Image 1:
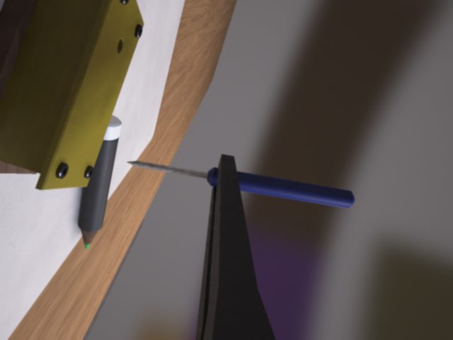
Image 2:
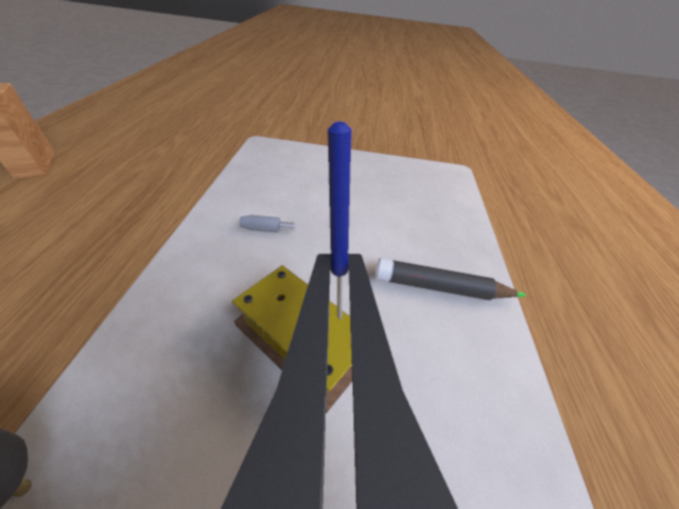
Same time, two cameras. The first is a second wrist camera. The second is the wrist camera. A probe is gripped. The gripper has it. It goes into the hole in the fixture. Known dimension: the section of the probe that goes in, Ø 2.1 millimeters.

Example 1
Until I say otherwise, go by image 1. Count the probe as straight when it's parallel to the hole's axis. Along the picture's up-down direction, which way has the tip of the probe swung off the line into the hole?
Downward
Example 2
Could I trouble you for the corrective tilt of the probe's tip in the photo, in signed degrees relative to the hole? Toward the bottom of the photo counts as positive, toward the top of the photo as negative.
-8°
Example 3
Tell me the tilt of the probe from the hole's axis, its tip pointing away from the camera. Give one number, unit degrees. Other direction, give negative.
-4
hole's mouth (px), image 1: (120,45)
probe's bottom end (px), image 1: (126,162)
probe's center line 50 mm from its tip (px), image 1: (280,187)
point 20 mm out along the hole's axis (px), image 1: (183,68)
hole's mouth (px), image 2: (280,297)
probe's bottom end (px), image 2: (339,320)
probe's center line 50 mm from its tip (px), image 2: (339,213)
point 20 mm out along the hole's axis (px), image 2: (277,269)
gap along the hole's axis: 12.6 mm
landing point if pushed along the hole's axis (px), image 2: (337,336)
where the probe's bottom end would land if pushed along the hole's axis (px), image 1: (87,149)
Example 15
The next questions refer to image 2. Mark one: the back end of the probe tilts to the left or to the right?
left
